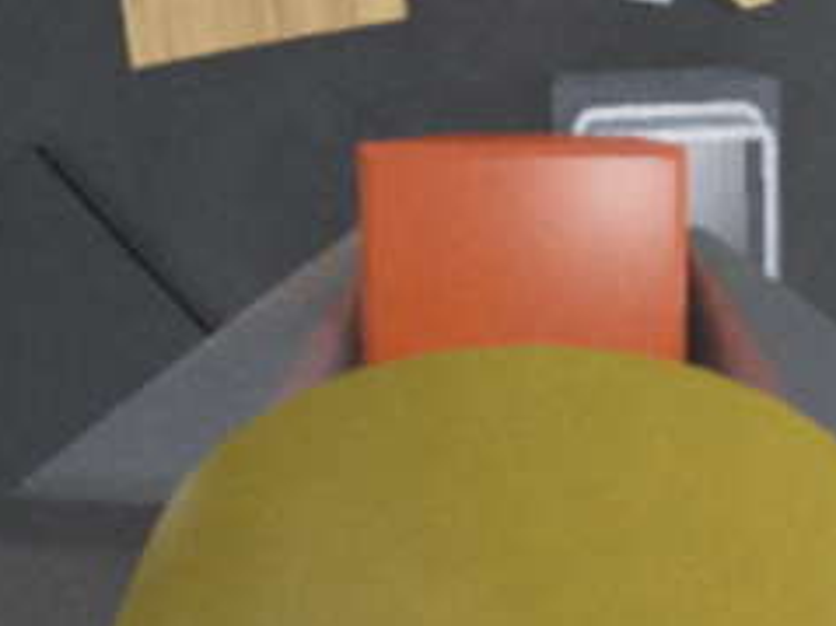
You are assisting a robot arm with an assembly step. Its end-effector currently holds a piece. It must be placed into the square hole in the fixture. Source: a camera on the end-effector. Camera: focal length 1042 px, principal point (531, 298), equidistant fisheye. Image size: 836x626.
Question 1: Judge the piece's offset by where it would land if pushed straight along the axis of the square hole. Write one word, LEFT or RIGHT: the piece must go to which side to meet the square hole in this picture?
RIGHT
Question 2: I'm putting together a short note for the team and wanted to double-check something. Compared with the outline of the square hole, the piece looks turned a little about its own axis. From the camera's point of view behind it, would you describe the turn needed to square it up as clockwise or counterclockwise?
Counterclockwise
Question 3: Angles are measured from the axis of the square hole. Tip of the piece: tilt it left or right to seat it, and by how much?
Right by 2°
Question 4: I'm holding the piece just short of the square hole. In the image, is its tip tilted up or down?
Down
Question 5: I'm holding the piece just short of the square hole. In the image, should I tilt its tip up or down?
Up
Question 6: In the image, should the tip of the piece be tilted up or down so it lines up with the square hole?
up
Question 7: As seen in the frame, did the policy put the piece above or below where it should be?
Above
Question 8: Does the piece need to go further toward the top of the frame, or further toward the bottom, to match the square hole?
Further toward the bottom
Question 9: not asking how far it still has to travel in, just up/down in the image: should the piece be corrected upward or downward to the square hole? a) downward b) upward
a
